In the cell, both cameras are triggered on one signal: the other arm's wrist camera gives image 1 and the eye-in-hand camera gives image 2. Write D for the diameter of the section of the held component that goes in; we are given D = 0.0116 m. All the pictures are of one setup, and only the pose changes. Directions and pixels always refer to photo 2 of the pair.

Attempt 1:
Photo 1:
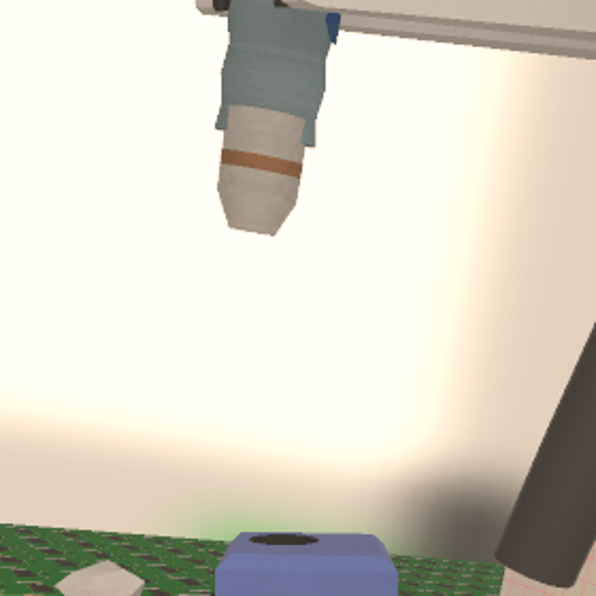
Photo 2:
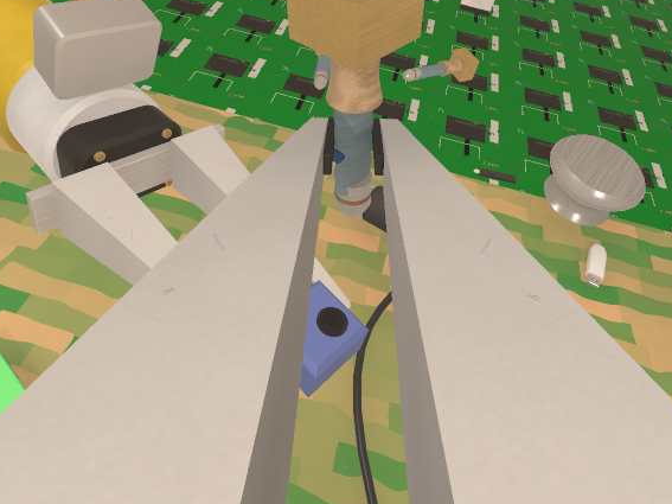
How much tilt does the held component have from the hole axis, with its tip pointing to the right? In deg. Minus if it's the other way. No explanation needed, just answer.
+13
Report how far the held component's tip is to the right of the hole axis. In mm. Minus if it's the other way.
-6.9
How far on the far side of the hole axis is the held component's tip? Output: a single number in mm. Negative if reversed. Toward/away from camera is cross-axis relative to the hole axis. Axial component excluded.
+9.1
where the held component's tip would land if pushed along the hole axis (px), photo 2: [322, 294]
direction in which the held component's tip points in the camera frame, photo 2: [-0.01, 0.81, 0.59]
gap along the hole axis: 46.8 mm

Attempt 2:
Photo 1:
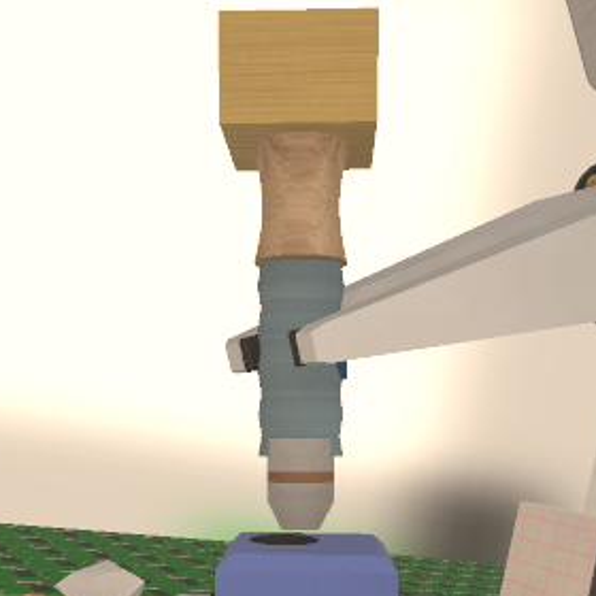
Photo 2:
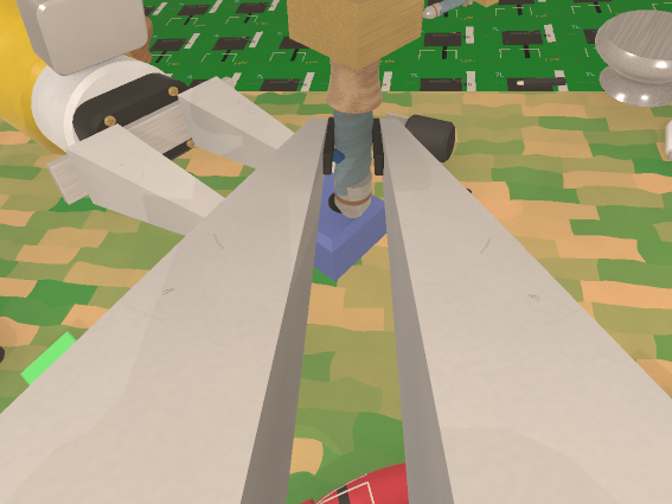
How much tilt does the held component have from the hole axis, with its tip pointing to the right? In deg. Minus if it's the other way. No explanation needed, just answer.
-3
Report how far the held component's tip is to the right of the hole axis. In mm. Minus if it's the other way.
+2.1
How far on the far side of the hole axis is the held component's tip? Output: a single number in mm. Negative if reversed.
-5.8
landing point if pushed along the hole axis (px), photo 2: [352, 212]
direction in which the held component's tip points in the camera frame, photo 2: [-0.01, 0.81, 0.59]
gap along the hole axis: 1.1 mm
